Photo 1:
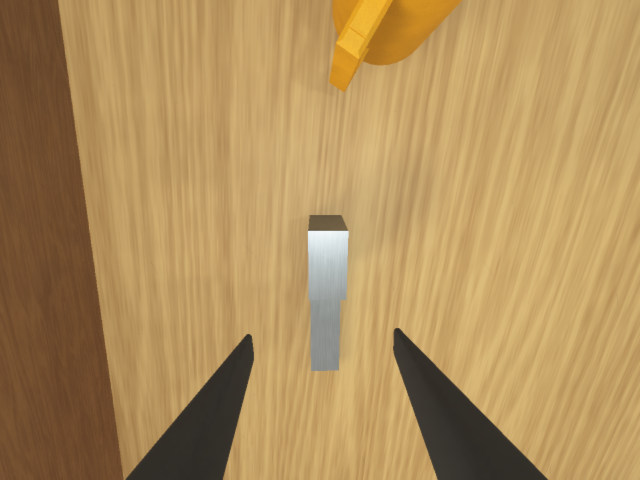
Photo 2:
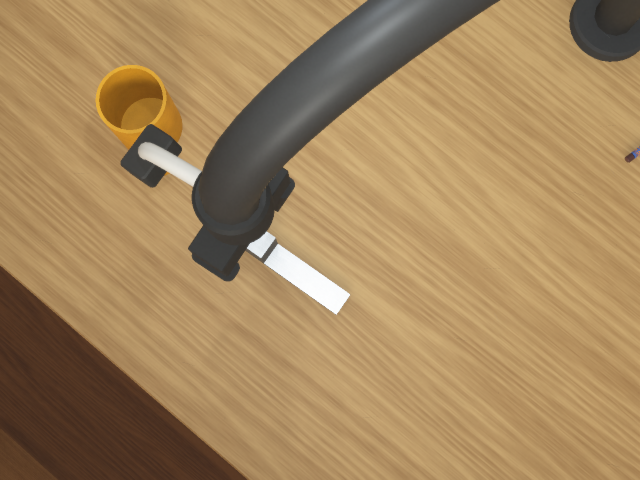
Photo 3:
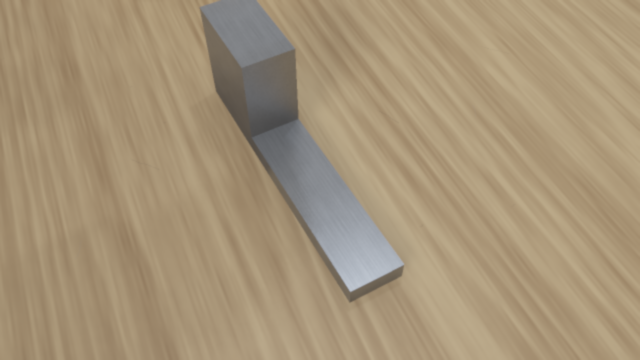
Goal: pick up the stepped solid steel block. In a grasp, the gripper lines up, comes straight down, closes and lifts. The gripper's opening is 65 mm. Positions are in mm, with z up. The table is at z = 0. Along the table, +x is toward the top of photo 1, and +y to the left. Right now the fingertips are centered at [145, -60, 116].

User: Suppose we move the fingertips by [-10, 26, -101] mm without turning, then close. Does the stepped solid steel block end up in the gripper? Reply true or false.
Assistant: false

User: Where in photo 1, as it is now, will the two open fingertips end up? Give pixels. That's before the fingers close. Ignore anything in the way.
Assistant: [246, 278] and [327, 275]

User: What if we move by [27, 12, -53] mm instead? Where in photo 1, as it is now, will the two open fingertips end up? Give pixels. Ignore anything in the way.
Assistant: [247, 253] and [354, 249]

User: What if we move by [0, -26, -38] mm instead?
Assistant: [311, 305] and [421, 300]

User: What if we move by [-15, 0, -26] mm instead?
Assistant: [264, 340] and [379, 335]

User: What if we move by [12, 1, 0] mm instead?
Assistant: [249, 322] and [393, 316]

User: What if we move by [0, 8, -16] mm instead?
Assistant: [244, 326] and [370, 321]

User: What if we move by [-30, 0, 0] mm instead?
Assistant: [256, 398] and [389, 392]

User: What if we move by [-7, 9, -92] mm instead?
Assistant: [266, 279] and [350, 275]

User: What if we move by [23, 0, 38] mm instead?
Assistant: [223, 356] and [428, 347]
